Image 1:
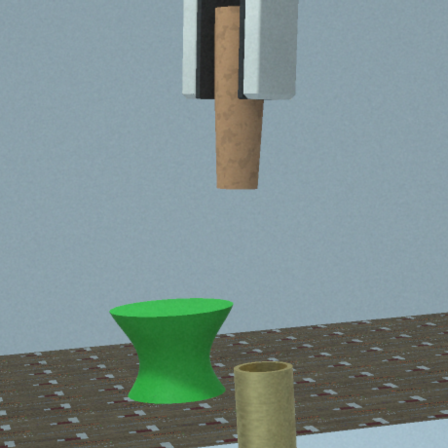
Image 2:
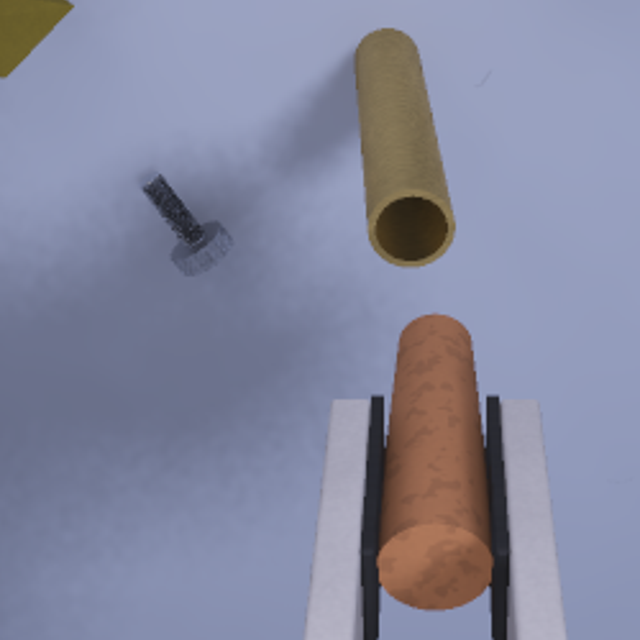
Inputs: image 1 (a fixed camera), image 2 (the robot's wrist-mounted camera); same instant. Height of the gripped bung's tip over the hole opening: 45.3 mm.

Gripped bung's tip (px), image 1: [237, 188]
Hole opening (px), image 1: [263, 367]
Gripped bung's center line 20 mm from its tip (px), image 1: [239, 104]
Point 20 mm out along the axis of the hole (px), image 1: [258, 288]
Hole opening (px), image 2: [411, 229]
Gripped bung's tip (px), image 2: [435, 344]
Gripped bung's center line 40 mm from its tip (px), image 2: [435, 552]
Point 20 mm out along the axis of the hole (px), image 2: [420, 288]
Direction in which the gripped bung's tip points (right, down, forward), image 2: [0.00, -0.52, 0.86]
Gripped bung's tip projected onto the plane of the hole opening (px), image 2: [412, 198]
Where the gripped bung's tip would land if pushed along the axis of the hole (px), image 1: [247, 371]
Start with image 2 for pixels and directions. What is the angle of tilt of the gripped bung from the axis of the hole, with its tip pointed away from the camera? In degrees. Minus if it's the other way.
-0.9
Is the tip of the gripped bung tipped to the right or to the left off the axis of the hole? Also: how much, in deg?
Right, 4.9°
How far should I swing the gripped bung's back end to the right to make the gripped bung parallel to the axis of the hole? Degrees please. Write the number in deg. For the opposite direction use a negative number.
4.9
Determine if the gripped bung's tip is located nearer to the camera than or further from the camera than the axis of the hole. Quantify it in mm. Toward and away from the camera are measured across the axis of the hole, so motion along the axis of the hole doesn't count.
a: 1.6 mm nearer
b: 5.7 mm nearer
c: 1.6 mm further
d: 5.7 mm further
b
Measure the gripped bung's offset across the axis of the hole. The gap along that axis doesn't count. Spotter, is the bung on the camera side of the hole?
Yes
